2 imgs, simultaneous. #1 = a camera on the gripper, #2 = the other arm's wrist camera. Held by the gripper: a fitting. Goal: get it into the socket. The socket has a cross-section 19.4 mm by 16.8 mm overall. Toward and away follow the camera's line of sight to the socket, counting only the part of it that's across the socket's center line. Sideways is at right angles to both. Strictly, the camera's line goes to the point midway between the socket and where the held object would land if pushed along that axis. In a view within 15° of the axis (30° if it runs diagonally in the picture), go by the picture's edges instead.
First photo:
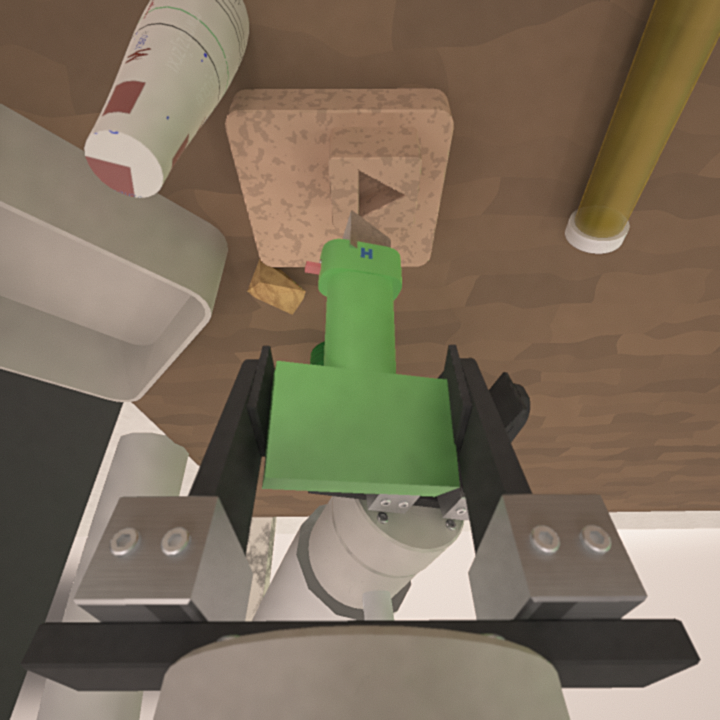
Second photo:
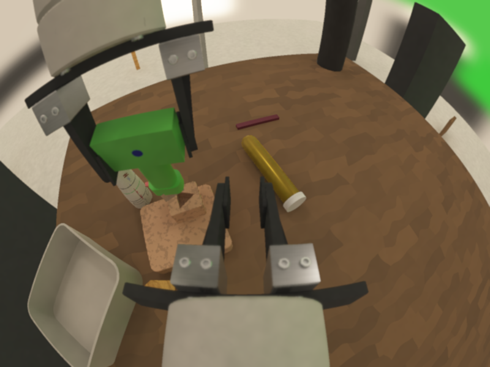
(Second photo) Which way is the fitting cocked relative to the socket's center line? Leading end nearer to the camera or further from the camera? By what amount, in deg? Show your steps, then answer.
If it were straight, the fitting would be seen about 36° from end-on
It's seen about 29° from end-on
Its back end leans 36 - 29 = 7° nearer to the camera, so its leading end points further from the camera
Answer: 7° further

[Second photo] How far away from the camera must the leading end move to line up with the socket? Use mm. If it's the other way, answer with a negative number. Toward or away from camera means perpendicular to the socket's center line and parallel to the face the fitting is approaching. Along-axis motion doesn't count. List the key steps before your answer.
The second photo: leading end at (172, 191), socket at (183, 197)
The first photo: leading end at (360, 232), socket at (374, 195)
Let g be the gap along the axis, d the offset away from the second photo's camera, and s the offset to the right in the second photo
s ≈ -5.3 mm
In the second photo it looks 9.0 mm out along the axis: 0.54 g + 0.84 d + 0.02 s = 9.0
In the first photo it looks 11.2 mm out along the axis: 0.56 g - 0.81 d - 0.15 s = 11.2
Solving: g = 17.8 mm, d = -0.6 mm
Answer: 0.6

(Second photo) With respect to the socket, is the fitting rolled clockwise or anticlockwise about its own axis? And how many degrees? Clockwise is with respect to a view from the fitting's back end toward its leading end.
15° clockwise
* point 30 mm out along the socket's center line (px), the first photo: (376, 252)
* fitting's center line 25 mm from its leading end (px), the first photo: (360, 292)
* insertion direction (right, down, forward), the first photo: [0.00, -0.83, 0.56]
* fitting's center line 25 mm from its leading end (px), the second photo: (163, 178)
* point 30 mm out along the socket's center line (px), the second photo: (173, 180)
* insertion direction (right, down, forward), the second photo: [0.00, 0.53, 0.85]
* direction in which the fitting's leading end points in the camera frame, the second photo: [-0.05, 0.42, 0.91]
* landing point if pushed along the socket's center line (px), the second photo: (178, 201)
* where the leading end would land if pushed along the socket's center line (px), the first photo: (360, 200)
